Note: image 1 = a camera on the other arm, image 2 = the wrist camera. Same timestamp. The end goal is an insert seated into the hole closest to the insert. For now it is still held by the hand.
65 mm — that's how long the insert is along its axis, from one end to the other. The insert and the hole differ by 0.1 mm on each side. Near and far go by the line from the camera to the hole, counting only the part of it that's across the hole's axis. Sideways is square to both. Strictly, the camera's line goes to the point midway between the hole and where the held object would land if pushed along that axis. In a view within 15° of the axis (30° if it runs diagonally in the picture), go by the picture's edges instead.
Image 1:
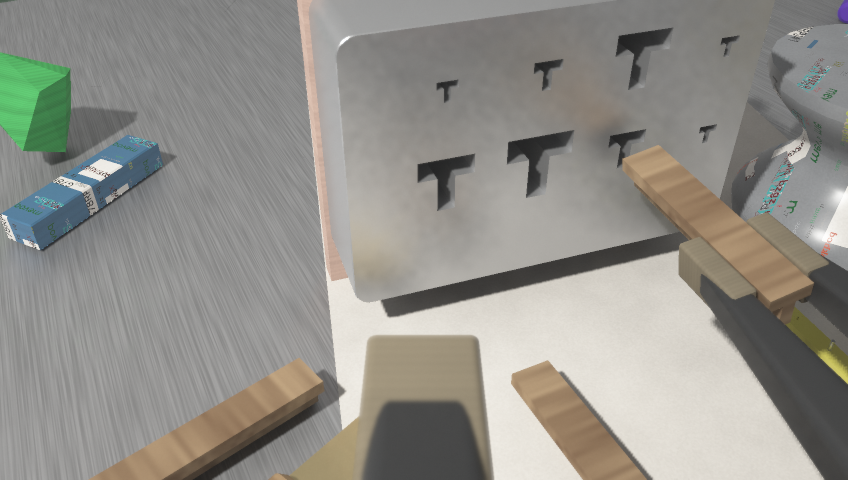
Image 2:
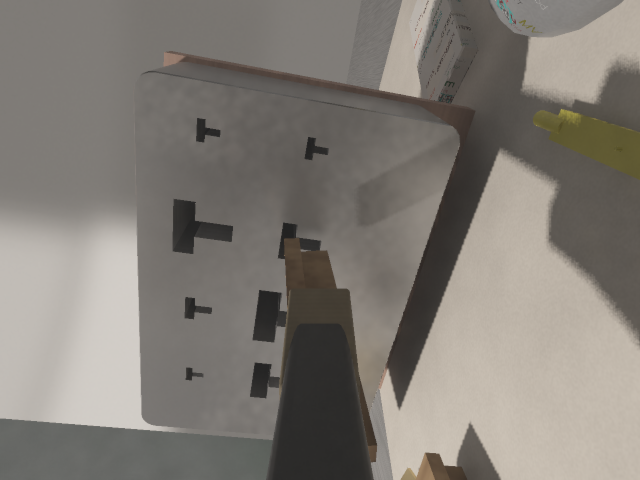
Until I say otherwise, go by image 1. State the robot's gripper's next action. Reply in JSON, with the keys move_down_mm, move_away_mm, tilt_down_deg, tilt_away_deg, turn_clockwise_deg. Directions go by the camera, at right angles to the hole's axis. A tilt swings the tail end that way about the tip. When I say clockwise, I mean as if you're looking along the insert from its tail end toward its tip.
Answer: {"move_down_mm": -0.9, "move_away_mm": -1.4, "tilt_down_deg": 0, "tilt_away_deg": -4, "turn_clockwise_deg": 10}
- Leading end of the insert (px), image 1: (639, 167)
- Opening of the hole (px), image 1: (625, 150)
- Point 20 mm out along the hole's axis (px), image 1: (660, 182)
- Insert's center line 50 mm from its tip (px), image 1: (746, 269)
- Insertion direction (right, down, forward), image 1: [-0.32, -0.57, 0.75]
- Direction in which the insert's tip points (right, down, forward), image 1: [-0.36, -0.60, 0.71]
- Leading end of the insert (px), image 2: (306, 256)
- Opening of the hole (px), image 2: (300, 243)
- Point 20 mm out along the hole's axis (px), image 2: (300, 278)
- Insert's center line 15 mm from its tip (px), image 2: (310, 283)
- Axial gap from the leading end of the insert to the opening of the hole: 8.6 mm
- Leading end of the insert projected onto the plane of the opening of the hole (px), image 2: (305, 243)
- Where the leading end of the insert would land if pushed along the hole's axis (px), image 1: (625, 154)
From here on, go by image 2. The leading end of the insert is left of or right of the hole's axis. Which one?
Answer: Right
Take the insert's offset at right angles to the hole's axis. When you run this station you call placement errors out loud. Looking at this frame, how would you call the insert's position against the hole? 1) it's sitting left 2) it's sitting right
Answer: 2
